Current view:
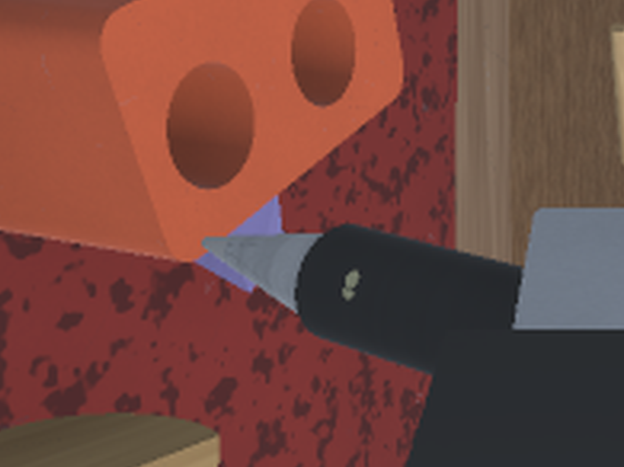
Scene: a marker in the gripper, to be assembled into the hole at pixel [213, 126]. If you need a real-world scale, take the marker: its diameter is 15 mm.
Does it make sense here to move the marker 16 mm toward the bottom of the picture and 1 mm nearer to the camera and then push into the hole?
No. That move goes the wrong way. Tilt the marker's back end 4 deg toward the top of the picture and 13 deg further from the camera, pivoting on its leading end. Shift the marker 16 mm toward the top of the picture and 1 mm nearer to the camera. Then push it straight in.
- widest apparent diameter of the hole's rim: 127 px
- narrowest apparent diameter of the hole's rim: 88 px
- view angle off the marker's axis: 39 deg

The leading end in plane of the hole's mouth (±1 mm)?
yes
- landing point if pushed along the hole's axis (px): (204, 242)
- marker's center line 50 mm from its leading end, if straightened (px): (540, 297)
